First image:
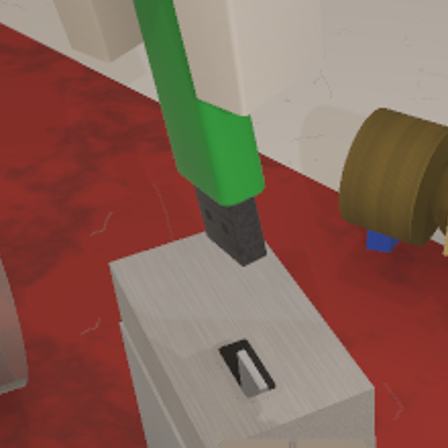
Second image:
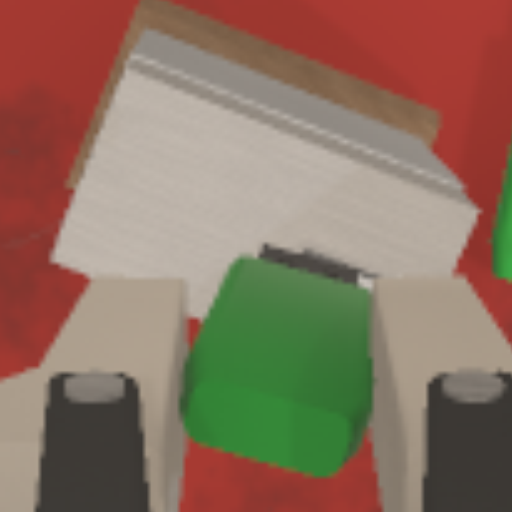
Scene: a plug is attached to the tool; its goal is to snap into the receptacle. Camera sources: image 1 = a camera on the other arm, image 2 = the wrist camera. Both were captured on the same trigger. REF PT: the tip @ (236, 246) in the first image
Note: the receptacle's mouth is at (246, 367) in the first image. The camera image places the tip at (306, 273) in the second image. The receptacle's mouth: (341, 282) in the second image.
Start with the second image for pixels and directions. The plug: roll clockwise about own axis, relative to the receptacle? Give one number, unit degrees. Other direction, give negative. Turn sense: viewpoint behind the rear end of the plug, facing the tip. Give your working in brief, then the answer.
Across its tip, its midline runs from (258, 260) to (354, 287)
Matched to the receptacle, that would run from (260, 254) to (352, 293)
So it's rolled about 7° counterclockwise
Final answer: -7
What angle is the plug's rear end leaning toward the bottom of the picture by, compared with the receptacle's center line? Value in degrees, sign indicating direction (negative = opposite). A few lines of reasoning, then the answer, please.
Tip at (306, 273)
30 mm back along its center line: (286, 354)
If it were straight, that would be at (327, 351)
The difference has a component of 3.5 px toward the bottom of the picture
At about 9.56 px/mm, that's 3.5 / 9.56 = 0.4 mm
Its rear end leans asin(0.4 / 30) = 1° that way, so its tip points toward the top of the picture
Final answer: 1
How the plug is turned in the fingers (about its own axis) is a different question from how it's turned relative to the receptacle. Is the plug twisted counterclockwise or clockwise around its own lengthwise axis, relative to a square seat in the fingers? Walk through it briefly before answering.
Across its tip, its midline runs from (258, 260) to (354, 287)
Square in the fingers, that would run from (256, 272) to (356, 274)
So it's rolled about 15° clockwise
Final answer: Clockwise
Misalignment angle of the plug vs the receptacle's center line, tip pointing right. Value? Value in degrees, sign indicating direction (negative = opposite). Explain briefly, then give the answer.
Tip at (306, 273)
30 mm back along its center line: (286, 354)
If it were straight, that would be at (327, 351)
The difference has a component of 40.5 px left
At about 10.13 px/mm, that's 40.5 / 10.13 = 4.0 mm
Its rear end leans asin(4.0 / 30) = 8° that way, so its tip points right
Final answer: 8
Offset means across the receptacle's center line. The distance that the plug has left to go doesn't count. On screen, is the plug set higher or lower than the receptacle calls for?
higher
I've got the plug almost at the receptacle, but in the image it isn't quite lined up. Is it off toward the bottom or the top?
top
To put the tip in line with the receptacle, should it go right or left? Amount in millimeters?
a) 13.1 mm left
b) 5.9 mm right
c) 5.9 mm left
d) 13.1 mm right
b
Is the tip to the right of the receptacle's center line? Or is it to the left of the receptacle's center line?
Left
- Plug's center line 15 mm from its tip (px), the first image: (216, 162)
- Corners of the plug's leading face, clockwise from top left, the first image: (206, 237), (230, 225), (268, 255), (243, 268)
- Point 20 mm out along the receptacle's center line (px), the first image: (234, 272)
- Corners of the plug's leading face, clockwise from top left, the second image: (263, 242), (360, 269), (349, 304), (253, 277)
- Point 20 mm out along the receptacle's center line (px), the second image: (356, 325)
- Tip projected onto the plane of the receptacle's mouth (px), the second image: (297, 238)
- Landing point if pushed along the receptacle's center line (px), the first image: (246, 331)
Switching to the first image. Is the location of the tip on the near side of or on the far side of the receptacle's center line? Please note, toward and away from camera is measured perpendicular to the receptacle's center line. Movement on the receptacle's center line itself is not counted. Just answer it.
Far side
